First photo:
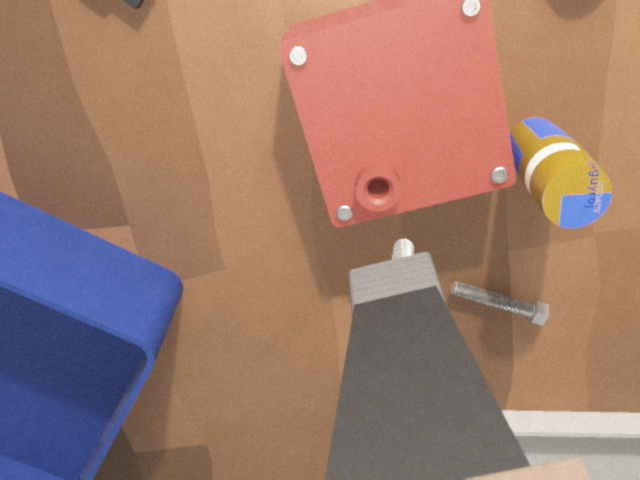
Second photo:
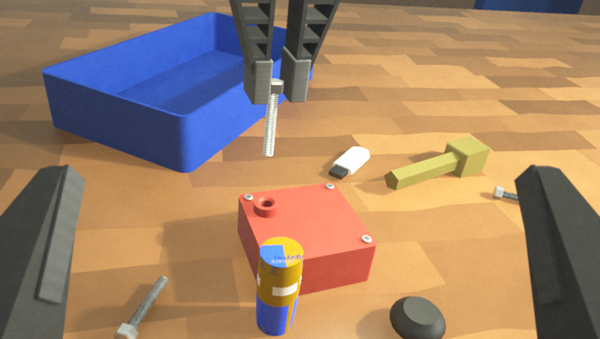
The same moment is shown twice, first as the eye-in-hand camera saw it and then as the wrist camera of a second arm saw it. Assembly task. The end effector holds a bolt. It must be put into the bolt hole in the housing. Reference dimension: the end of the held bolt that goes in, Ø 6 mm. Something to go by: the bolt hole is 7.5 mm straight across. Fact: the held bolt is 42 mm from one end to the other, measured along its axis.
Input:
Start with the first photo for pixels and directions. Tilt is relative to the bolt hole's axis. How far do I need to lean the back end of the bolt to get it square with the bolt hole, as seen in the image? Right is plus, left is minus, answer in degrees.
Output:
7°
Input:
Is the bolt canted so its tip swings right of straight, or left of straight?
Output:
Right
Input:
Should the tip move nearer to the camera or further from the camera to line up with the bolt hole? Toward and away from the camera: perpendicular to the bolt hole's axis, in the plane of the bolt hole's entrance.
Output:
Nearer
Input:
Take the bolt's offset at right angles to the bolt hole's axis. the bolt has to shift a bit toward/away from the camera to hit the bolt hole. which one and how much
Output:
toward, 3 mm
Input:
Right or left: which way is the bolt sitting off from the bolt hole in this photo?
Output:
right
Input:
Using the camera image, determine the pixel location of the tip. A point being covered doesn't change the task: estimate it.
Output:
(403, 247)
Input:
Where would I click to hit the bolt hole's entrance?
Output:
(378, 190)
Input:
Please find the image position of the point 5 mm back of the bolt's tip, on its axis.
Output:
(403, 255)
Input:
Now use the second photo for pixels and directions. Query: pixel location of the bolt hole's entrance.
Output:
(266, 202)
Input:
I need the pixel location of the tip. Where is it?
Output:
(267, 154)
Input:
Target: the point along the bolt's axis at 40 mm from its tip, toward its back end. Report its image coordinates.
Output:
(274, 84)
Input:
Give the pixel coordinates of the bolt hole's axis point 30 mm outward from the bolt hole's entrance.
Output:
(269, 160)
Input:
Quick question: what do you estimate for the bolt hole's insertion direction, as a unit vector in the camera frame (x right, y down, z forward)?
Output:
[-0.10, 0.83, 0.54]
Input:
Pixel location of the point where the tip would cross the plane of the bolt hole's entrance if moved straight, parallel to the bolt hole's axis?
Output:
(263, 207)
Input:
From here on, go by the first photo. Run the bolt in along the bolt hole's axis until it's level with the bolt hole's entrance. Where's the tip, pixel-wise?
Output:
(394, 195)
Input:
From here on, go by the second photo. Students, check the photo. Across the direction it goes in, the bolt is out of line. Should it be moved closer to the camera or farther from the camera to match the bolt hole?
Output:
Farther
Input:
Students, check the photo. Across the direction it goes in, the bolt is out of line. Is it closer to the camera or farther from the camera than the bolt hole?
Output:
Closer
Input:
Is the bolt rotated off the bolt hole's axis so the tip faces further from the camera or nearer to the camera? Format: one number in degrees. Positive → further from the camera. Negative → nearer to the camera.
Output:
-7
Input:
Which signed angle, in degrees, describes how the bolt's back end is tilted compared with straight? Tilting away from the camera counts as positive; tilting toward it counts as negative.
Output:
+7°
